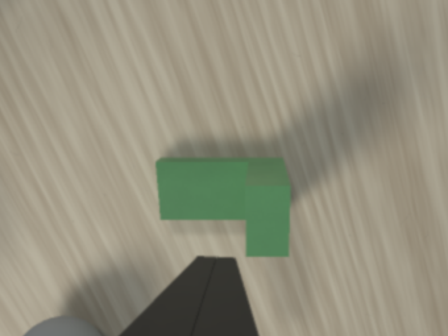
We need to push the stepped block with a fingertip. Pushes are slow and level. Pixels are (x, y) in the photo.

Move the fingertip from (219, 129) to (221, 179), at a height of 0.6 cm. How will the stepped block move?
It slides, and turns counterclockwise by about 25° (seen from above).
